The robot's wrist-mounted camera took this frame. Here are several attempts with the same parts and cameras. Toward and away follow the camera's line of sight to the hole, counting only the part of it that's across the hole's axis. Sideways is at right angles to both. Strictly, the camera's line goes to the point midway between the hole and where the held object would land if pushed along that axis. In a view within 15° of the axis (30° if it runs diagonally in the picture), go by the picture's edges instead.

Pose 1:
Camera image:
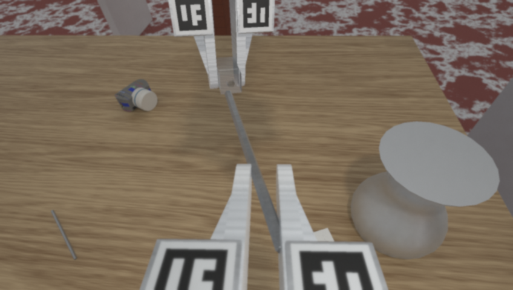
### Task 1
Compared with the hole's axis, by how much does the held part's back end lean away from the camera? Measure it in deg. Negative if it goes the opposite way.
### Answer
0
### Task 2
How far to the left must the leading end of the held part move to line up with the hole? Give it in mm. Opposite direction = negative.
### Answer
-2.7
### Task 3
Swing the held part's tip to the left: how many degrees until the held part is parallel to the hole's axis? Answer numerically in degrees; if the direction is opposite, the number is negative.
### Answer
0

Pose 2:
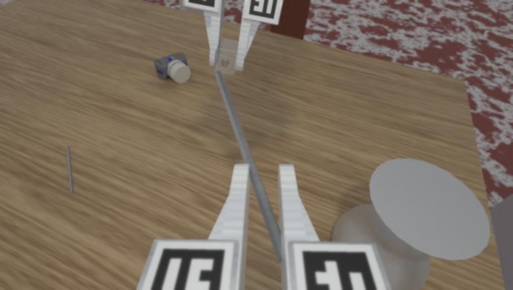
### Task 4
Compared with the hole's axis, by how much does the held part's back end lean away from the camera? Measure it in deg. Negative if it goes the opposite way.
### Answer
+4
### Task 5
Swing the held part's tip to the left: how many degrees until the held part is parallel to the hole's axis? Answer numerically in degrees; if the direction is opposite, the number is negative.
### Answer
-21

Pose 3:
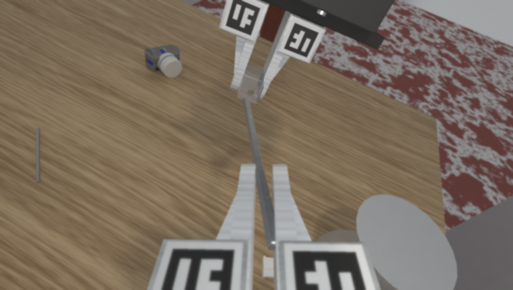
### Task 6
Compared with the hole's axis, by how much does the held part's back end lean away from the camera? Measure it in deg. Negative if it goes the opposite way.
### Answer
-6
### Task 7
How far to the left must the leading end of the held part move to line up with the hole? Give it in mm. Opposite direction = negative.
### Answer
-1.8
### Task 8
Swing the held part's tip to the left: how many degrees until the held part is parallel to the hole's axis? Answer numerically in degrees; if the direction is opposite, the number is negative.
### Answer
-7

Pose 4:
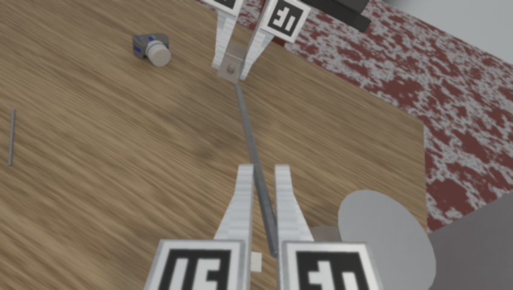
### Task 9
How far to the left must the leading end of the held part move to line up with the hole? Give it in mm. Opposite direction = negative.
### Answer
+4.5
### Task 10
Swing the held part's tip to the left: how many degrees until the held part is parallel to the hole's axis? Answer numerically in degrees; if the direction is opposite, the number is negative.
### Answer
-12

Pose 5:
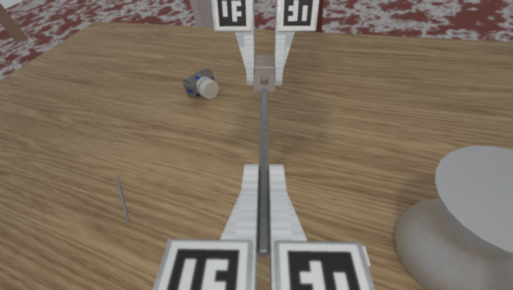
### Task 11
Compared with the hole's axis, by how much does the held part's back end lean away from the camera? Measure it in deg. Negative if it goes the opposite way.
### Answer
0
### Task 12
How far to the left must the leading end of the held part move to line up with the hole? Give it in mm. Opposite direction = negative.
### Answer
0.0
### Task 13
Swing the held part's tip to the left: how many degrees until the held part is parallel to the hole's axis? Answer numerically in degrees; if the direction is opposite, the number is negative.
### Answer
0

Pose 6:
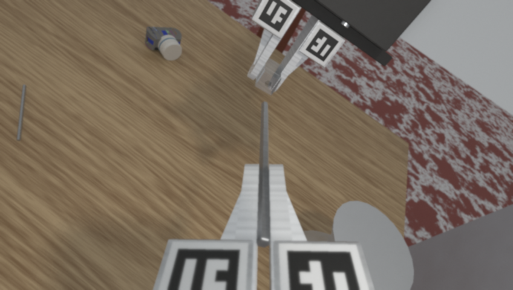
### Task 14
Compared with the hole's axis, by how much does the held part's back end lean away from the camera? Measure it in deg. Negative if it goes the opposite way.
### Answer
-7
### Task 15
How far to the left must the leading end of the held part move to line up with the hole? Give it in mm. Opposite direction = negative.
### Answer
-1.1
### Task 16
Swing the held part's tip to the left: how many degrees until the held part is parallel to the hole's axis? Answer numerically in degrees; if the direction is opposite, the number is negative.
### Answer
-1

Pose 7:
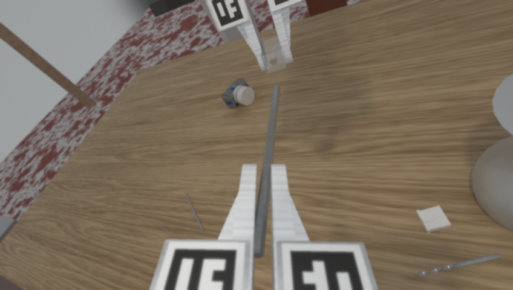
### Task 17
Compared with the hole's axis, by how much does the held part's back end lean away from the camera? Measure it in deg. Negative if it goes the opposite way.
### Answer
+2
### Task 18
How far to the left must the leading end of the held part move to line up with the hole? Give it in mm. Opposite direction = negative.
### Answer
+0.6
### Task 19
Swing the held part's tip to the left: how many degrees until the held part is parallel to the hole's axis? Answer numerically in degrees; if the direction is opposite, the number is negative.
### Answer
+5

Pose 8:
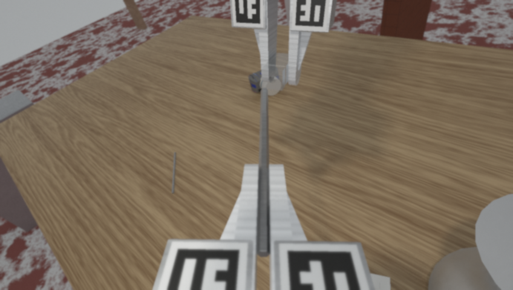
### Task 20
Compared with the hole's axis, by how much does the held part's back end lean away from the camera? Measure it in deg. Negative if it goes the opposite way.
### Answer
-10
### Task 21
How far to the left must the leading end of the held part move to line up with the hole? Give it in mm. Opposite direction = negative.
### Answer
-0.1
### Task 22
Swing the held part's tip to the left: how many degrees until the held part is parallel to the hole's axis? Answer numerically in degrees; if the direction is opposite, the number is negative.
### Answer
-16
